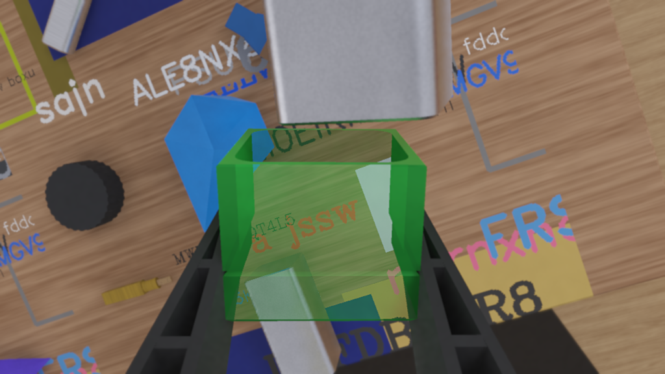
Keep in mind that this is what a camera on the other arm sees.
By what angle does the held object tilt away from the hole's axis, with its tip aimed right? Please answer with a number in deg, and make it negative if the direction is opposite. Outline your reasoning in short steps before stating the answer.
Tip at (370, 109)
20 mm back along its center line: (364, 26)
If it were straight, that would be at (373, 26)
The difference has a component of 8.9 px left
At about 4.19 px/mm, that's 8.9 / 4.19 = 2.1 mm
Its rear end leans asin(2.1 / 20) = 6° that way, so its tip points right
So: 6

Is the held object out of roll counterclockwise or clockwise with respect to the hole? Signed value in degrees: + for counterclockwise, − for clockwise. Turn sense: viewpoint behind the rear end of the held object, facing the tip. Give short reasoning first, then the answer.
Across its tip, its midline runs from (304, 113) to (444, 106)
Matched to the hole, that would run from (299, 117) to (442, 102)
So it's rolled about 20° clockwise
So: -20

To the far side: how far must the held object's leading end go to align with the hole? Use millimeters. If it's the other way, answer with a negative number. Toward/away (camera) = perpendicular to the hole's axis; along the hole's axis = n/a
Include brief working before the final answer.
Tip at (370, 109), hole at (322, 143)
Gap along the axis ≈ 9.6 mm
Pushed straight in, it lands at (369, 147)
Its miss has a component of 3.3 px to the near side
Scale that way ≈ 0.79 px/mm
Offset = 3.3 / 0.79 = 4.2 mm
So: 4.2

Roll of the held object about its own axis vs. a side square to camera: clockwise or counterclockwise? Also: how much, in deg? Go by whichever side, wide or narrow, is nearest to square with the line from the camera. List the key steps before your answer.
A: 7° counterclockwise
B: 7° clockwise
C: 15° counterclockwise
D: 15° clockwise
Across its tip, its midline runs from (304, 113) to (444, 106)
Square to the camera, that would run from (300, 116) to (443, 103)
So it's rolled about 15° clockwise
So: D
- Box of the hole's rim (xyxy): [230, 129, 413, 162]
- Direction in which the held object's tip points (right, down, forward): [0.10, 0.95, 0.29]
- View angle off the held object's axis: 82°
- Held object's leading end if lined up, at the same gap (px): (322, 107)
